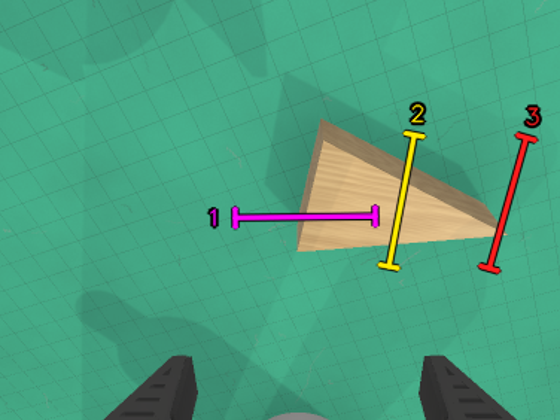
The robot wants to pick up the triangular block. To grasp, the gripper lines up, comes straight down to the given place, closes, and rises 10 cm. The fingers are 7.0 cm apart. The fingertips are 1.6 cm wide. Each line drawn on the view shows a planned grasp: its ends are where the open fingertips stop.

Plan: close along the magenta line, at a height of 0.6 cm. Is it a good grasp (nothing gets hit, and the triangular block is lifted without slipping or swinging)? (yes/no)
no
